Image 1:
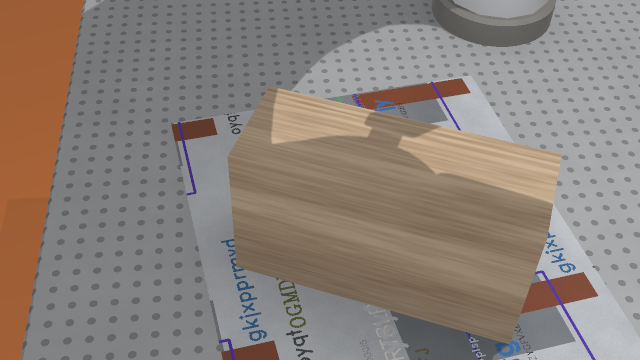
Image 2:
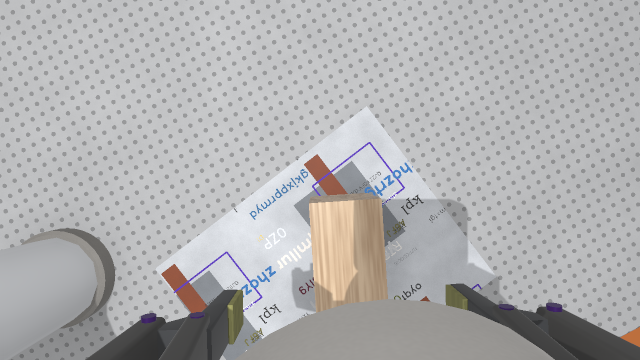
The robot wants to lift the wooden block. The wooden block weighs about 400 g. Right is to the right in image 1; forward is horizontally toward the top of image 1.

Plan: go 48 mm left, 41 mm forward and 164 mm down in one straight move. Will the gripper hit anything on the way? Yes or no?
Yes
